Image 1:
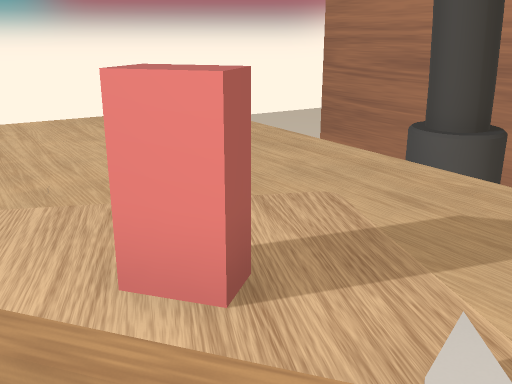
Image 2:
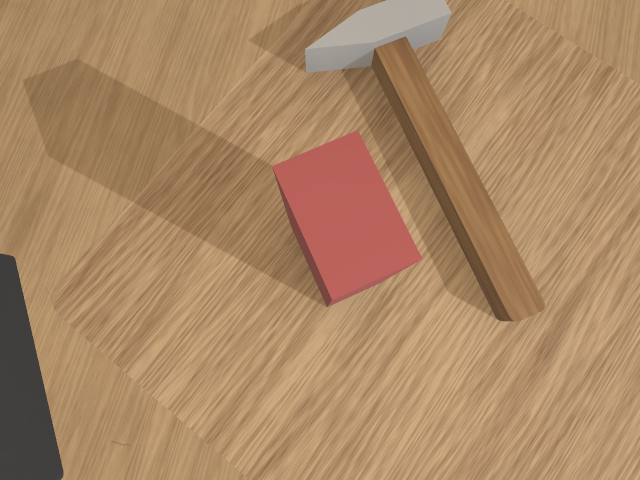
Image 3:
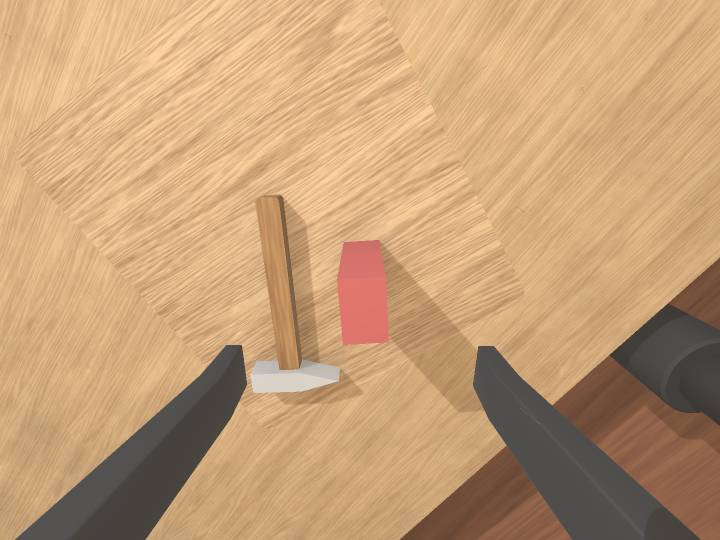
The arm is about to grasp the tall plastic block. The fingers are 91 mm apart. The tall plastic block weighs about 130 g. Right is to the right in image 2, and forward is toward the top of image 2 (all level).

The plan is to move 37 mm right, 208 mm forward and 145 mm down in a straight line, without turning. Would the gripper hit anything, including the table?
No.
